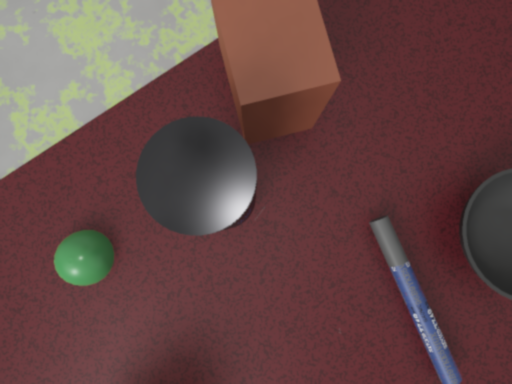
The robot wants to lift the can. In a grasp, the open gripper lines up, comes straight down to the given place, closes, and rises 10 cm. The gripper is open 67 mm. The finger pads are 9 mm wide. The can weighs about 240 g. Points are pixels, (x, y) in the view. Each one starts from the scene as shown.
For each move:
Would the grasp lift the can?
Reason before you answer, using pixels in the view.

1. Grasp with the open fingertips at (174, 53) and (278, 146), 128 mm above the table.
Way in: clear.
Between the pads: nothing. They close 4 mm to the side of it.
Answer: No.

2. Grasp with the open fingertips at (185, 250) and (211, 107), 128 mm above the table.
Way in: clear.
The fingers overlap it by 6 mm from their tips.
Width at the pads: 52 mm
Once gripped, the pads press on it head-on.
Weight: about 240 g
Center of mass: (215, 190), 1 mm horizontally from the middle of where it's gripped
The pads can hold that.
Answer: Yes.

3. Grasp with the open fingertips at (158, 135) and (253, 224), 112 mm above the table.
Way in: clear.
The fingers overlap it by 22 mm from their tips.
Width at the pads: 52 mm
Once gripped, the pads press on it head-on.
Weight: about 240 g
Center of mass: (215, 190), 1 mm horizontally from the middle of where it's gripped
The pads can hold that.
Answer: Yes.

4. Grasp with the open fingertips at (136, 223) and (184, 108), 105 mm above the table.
Way in: clear.
The fingers overlap it by 29 mm from their tips.
They meet a corner or a slope.
That's too steep for friction to hold.
Answer: No.

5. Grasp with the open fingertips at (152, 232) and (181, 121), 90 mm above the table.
Way in: clear.
The fingers overlap it by 44 mm from their tips.
They only catch its edge, so the first finger pushes it aside.
Answer: No.
